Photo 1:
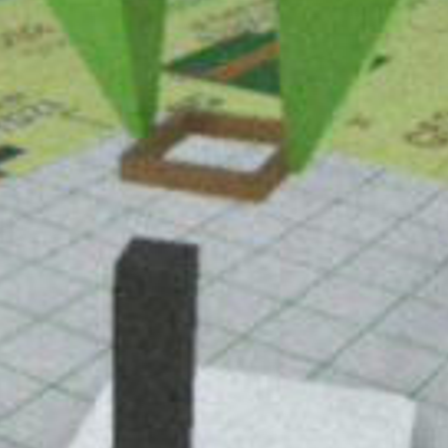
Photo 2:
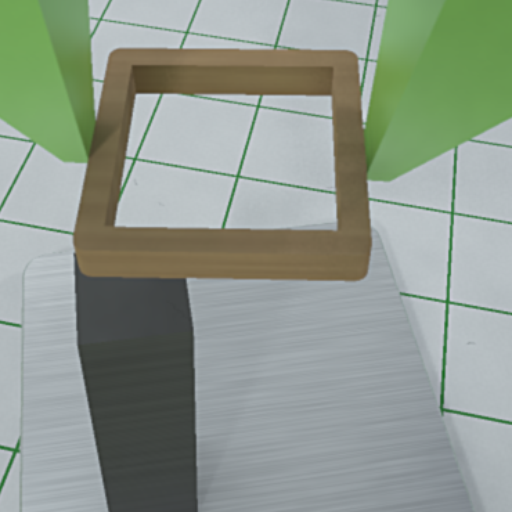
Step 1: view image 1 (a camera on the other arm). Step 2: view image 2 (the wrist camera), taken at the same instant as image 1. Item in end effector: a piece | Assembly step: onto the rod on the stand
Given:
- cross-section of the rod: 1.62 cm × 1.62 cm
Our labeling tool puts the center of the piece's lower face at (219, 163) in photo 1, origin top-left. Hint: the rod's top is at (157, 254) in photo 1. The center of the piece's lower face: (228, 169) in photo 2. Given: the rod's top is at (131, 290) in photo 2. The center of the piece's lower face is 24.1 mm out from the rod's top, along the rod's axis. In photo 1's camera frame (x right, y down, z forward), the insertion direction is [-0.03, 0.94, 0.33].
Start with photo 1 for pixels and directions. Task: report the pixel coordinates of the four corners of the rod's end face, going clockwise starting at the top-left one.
(132, 235), (199, 244), (183, 273), (113, 264)

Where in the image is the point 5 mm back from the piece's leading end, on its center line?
(219, 142)

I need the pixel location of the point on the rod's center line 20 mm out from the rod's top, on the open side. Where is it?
(159, 173)

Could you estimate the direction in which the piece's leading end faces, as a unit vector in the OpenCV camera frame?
[0.03, 0.93, 0.36]

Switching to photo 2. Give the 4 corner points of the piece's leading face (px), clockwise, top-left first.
(115, 76), (354, 79), (369, 283), (77, 277)

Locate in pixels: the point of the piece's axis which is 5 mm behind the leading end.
(227, 143)

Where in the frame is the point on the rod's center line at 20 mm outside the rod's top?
(122, 199)

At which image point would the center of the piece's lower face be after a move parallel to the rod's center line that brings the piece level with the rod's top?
(226, 281)

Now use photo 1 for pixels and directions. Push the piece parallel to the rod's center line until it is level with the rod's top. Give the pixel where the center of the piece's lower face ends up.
(215, 262)

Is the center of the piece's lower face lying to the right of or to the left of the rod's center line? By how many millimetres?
Right, 13 mm

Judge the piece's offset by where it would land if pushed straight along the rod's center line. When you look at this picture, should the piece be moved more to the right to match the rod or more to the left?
left

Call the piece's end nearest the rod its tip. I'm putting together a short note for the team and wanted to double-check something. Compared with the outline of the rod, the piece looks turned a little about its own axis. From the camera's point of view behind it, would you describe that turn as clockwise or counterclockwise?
Clockwise

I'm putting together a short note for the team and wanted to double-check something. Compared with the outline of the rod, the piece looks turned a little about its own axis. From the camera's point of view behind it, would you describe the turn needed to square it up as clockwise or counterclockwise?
Counterclockwise

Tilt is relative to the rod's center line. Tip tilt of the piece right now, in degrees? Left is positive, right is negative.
-3°

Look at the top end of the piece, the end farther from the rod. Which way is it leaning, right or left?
Left

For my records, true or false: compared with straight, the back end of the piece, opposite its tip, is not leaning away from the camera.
True

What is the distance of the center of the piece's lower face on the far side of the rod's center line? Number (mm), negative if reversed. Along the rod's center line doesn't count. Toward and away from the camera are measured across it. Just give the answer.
-4

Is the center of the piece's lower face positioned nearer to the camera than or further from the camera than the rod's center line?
Nearer

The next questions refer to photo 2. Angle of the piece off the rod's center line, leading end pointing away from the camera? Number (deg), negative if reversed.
3

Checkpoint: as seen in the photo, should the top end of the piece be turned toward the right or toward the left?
right

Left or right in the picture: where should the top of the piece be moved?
Right

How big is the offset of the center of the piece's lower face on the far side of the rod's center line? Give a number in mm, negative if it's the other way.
1
